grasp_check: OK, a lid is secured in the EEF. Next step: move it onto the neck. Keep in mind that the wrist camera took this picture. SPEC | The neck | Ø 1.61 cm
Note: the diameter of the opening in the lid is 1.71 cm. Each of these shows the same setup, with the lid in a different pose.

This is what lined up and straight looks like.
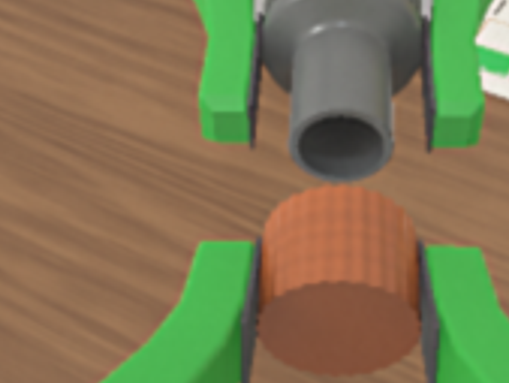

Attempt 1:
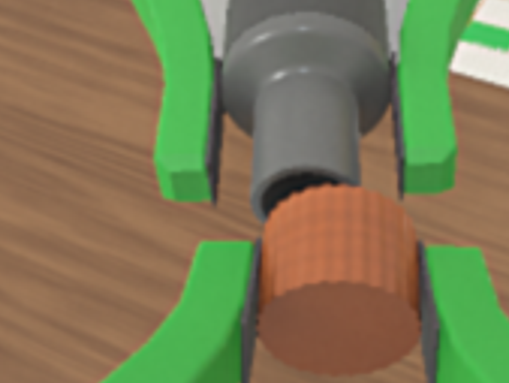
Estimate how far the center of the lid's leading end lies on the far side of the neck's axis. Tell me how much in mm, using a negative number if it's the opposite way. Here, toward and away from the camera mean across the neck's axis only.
-0.1

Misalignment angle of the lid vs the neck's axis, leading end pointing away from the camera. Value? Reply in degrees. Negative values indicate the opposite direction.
1

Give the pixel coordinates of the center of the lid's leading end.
(339, 237)

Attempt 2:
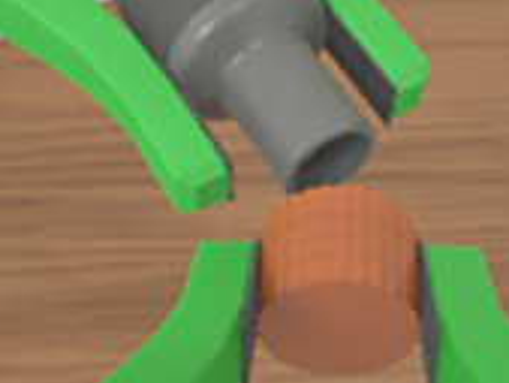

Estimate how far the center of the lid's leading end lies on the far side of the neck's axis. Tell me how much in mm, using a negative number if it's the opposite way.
-3.1

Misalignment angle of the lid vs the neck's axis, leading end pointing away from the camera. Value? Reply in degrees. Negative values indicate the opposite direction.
24

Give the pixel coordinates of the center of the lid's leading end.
(339, 237)

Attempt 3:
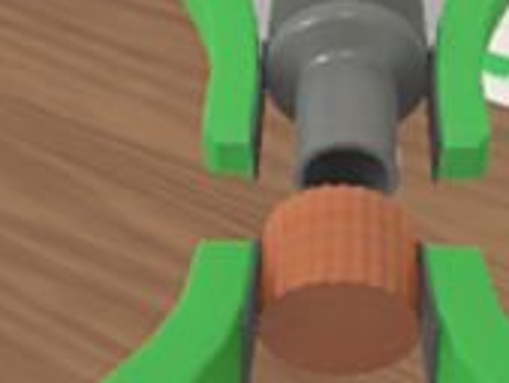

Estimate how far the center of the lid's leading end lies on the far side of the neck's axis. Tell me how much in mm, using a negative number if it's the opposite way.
-2.4

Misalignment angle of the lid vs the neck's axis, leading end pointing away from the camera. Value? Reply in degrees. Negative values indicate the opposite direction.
0

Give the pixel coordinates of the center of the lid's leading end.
(339, 237)

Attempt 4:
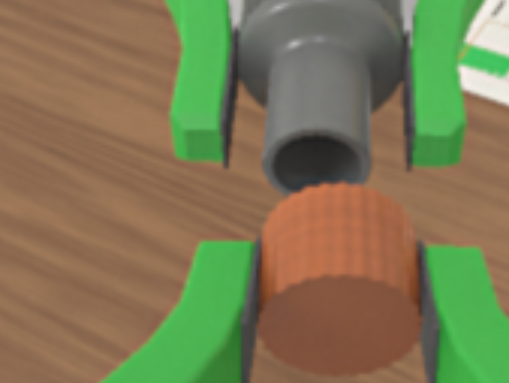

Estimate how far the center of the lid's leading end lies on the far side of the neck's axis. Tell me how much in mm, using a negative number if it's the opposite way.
1.4

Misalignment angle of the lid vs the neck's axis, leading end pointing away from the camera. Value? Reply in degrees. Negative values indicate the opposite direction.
3

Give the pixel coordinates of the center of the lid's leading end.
(338, 237)

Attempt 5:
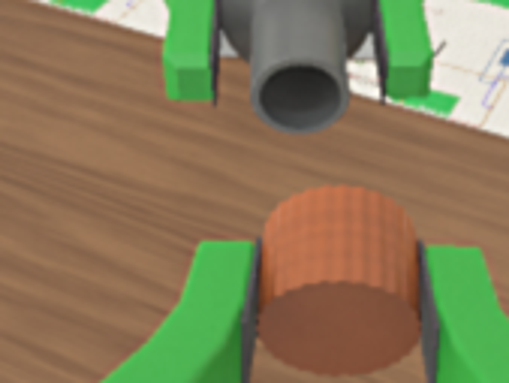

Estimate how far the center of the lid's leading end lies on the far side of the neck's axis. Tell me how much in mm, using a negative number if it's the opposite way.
1.9

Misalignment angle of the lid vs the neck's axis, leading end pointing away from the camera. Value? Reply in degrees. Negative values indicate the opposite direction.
-3

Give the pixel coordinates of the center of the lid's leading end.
(339, 237)

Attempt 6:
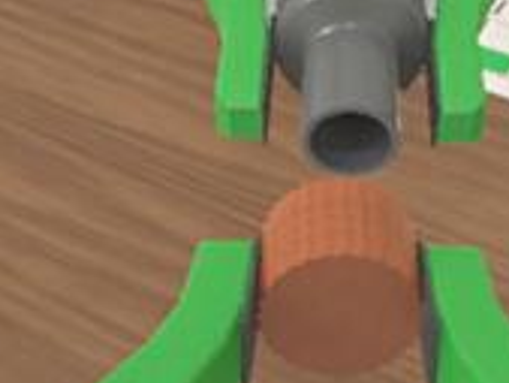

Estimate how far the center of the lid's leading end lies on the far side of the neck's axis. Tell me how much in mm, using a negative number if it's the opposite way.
-4.0

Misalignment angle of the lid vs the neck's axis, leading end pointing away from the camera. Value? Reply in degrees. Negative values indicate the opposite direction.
11

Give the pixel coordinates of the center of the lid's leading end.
(337, 239)

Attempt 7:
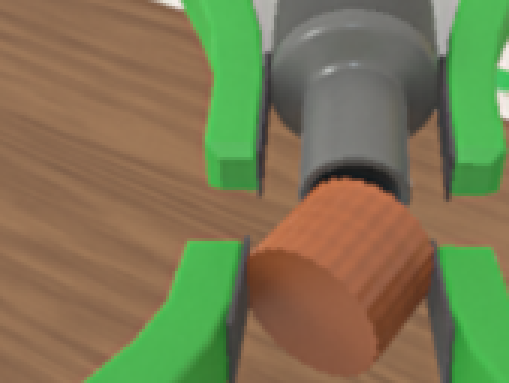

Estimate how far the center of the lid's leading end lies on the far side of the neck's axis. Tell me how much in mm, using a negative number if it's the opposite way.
1.1

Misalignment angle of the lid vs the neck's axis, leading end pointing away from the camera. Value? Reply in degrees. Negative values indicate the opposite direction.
6

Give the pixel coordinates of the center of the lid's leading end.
(369, 242)
